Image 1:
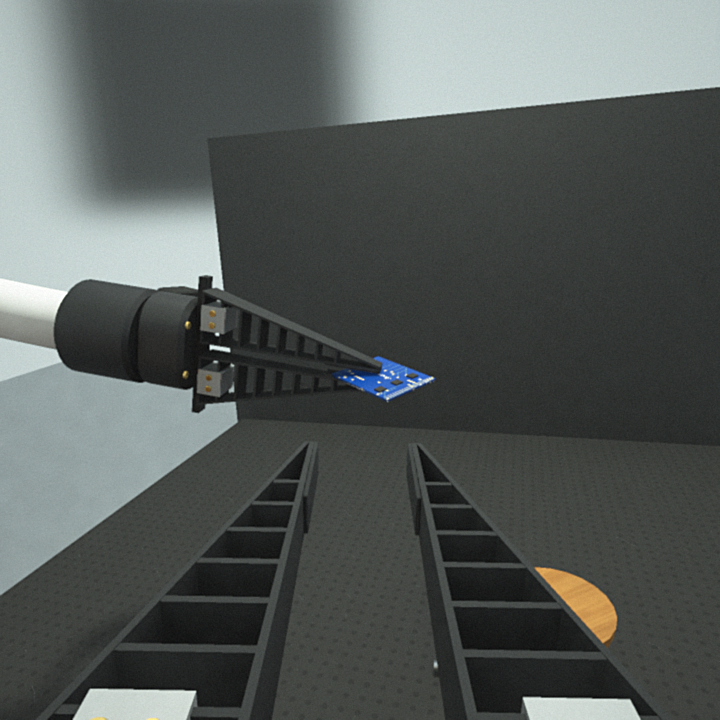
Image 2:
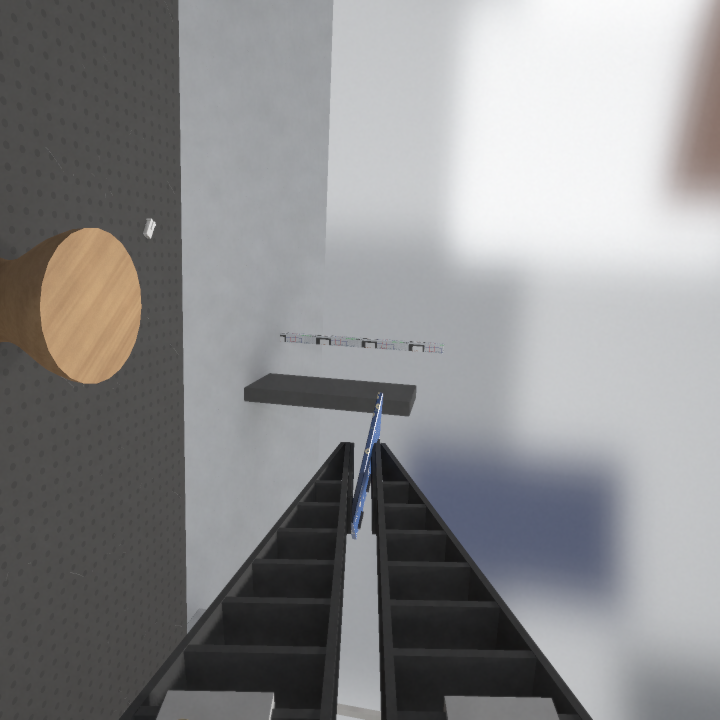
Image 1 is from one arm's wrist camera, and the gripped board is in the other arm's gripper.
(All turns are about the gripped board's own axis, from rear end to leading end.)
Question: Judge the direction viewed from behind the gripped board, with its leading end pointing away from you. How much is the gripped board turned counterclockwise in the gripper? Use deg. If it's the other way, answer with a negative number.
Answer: -12
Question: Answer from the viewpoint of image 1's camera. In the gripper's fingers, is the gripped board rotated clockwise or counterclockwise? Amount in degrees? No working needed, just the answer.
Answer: 12° counterclockwise
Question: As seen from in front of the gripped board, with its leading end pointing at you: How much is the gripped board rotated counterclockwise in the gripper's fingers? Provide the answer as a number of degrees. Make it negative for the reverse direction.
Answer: 12
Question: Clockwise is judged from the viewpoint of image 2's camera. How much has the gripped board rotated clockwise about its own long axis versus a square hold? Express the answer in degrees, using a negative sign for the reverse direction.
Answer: 12
